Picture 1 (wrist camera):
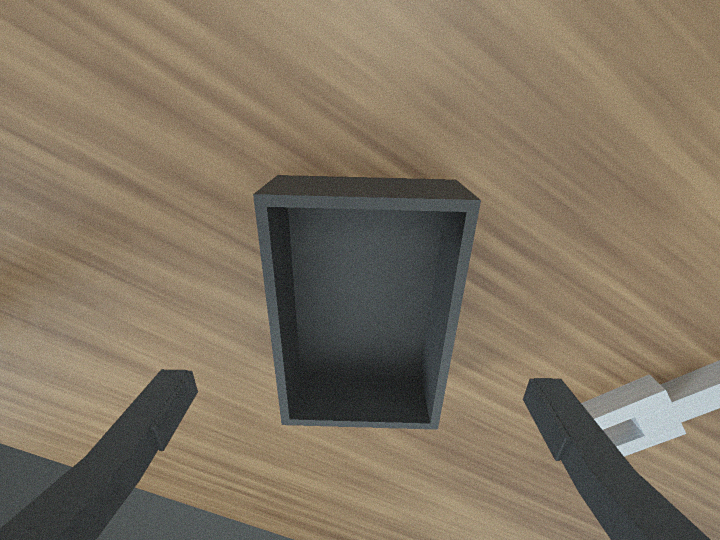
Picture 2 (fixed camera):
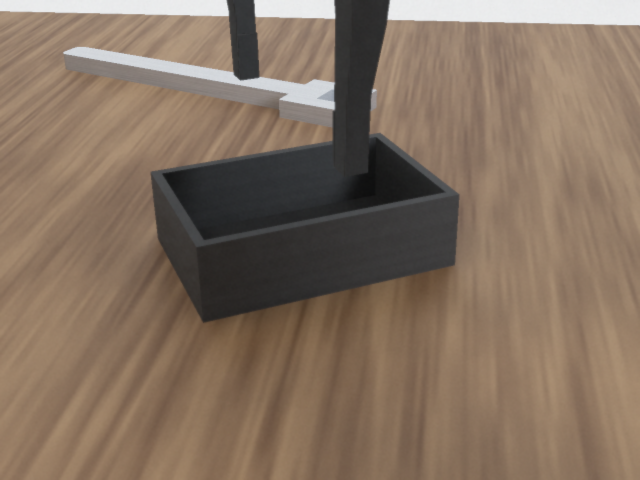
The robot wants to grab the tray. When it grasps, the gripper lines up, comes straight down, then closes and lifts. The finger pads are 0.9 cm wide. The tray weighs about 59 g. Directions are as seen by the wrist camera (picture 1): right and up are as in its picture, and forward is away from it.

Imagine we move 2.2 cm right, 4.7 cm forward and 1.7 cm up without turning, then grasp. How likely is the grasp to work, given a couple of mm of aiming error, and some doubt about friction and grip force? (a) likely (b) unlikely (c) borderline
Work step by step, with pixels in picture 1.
Open fingertips: [295, 309] and [522, 314]
Their height above the table: 1.3 cm
Way in: a finger hits the tray at [279, 328].
Answer: b

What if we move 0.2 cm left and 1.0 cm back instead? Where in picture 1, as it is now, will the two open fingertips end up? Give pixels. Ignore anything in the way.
[172, 392] and [536, 401]

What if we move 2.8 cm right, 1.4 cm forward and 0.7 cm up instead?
[292, 348] and [583, 354]

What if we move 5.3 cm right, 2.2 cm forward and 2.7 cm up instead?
[363, 291] and [636, 296]
